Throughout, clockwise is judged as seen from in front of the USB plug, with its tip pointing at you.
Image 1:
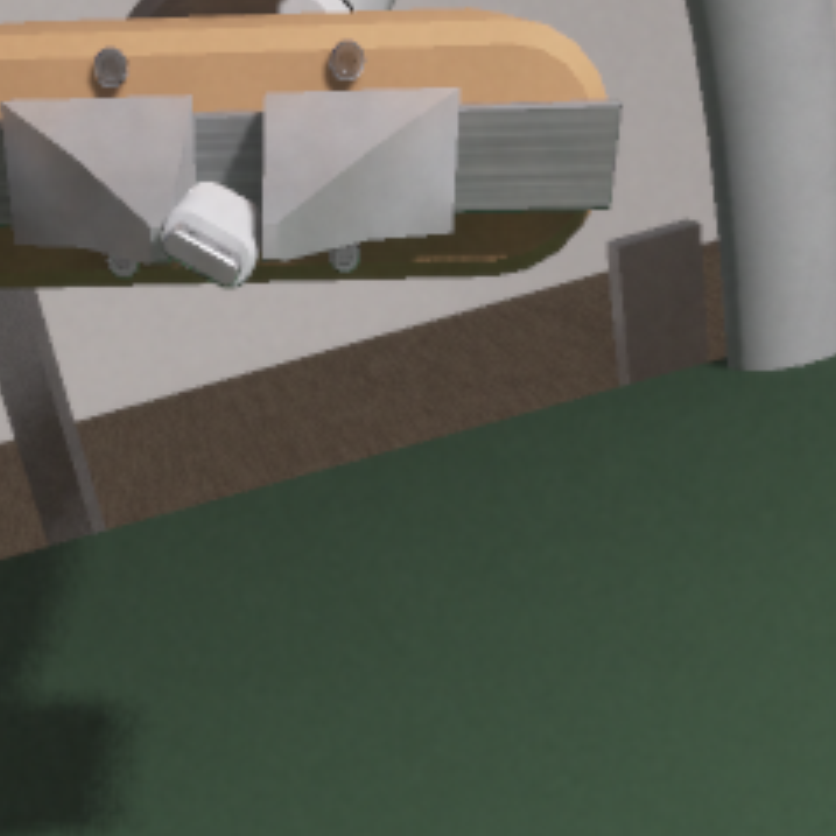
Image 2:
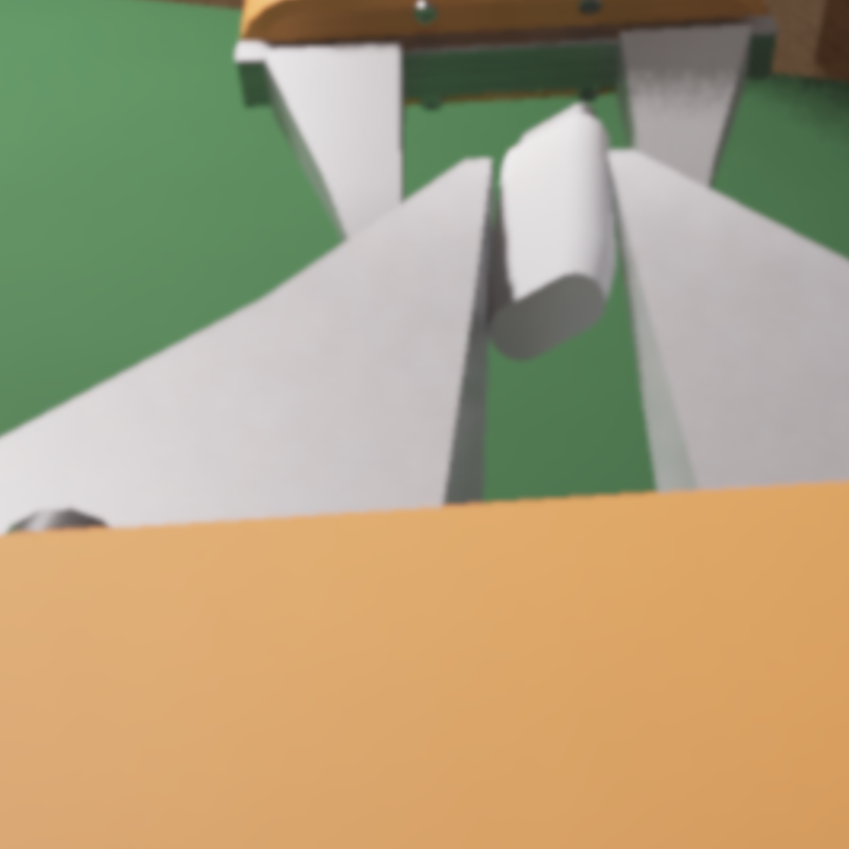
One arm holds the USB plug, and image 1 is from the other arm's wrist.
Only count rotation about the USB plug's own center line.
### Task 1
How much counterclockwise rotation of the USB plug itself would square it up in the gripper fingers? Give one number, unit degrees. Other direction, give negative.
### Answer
27.9
